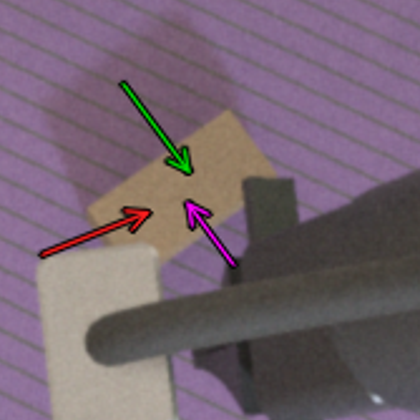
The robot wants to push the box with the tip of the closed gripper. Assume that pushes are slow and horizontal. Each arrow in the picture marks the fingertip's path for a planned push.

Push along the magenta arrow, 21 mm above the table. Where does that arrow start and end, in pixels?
From [233, 264] to [188, 204]

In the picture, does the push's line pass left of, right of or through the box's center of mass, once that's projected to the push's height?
Through it

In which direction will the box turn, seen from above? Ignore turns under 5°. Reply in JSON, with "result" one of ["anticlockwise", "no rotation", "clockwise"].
{"result": "no rotation"}
